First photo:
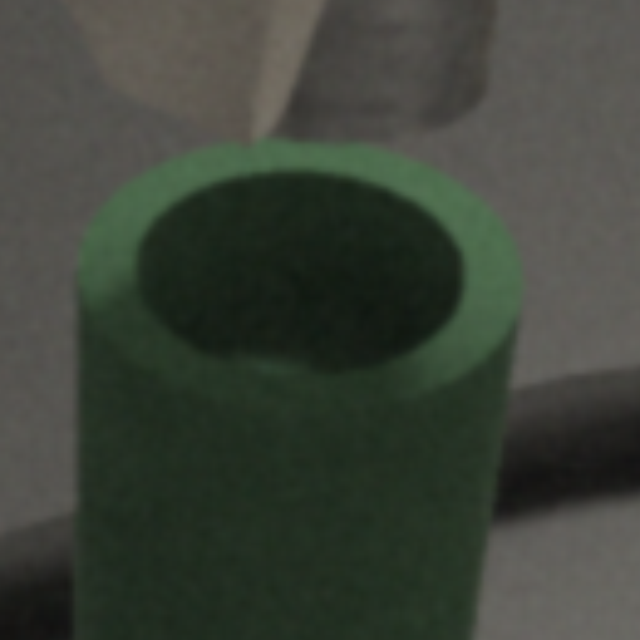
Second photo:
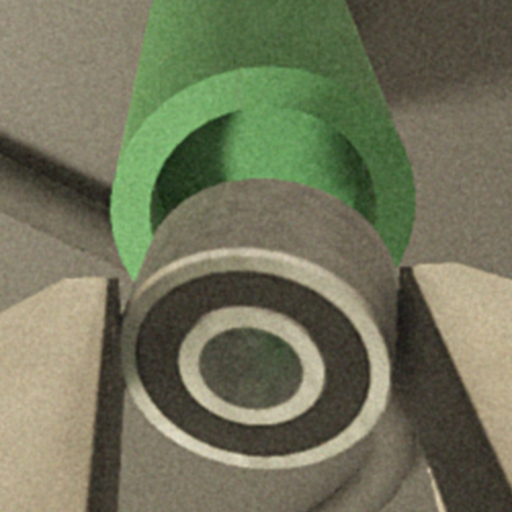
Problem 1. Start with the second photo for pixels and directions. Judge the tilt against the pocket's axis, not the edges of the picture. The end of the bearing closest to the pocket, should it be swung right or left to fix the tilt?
It should be swung left.

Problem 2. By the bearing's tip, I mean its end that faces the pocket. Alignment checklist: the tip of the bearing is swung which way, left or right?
right

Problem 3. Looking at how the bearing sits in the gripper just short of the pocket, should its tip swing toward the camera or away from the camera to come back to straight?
Its tip should swing 4° away from the camera.

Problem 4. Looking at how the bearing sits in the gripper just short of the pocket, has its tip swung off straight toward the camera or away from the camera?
Its tip has swung 4° toward the camera.
